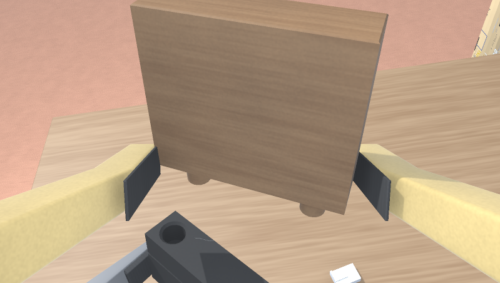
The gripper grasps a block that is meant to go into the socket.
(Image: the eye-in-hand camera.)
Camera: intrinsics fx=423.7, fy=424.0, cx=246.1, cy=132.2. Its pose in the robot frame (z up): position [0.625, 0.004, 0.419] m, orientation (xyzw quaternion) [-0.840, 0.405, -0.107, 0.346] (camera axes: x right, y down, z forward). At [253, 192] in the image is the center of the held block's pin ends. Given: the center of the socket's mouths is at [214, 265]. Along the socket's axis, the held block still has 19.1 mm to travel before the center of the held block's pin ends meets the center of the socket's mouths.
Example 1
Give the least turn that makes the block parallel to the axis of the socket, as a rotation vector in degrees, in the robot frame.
[2, 1, 0]
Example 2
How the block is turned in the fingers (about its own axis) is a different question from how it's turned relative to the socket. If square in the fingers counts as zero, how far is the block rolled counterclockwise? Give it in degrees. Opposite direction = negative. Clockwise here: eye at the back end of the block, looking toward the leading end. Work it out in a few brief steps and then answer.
Across its leading end, its midline runs from [189, 175] to [324, 212]
Square in the fingers, that would run from [181, 192] to [325, 192]
So it's rolled about 21° clockwise
Final answer: -21
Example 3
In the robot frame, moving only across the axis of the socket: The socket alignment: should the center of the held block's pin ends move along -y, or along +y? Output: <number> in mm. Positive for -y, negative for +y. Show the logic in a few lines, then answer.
Move right ≈ -12.3 mm, along [0.64, -0.76, -0.14]
Move to the far side ≈ -15.5 mm, along [0.74, 0.65, -0.16]
y: -12.3 × -0.76 + -15.5 × 0.65 = -0.7 mm
Final answer: +0.7
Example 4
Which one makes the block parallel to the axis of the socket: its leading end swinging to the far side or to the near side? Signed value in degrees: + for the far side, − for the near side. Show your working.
Leading end at [253, 192]
50 mm back along its center line: [255, 58]
If it were straight, that would be at [263, 59]
The difference has a component of 0.9 px to the far side
At about 1.86 px/mm, that's 0.9 / 1.86 = 0.5 mm
Its back end leans asin(0.5 / 50) = 1° that way, so its leading end points to the near side
Final answer: +1
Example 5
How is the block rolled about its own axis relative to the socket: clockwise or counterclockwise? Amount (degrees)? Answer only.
20 deg counterclockwise
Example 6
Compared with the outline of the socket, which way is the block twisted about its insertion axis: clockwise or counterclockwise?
It's twisted counterclockwise.
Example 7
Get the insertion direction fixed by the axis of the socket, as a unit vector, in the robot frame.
[-0.21, 0.00, -0.98]
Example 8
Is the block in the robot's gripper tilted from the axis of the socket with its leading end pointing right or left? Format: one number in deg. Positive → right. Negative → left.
+2
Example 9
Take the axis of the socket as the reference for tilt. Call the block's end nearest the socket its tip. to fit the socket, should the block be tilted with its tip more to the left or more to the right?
left
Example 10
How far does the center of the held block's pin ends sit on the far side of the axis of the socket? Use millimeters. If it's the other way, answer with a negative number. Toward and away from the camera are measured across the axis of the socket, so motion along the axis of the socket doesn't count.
+15.5
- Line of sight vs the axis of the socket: 34 deg
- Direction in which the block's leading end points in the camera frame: [0.00, 0.79, 0.61]
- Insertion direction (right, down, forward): [-0.04, 0.78, 0.62]
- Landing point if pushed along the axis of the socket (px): [250, 229]
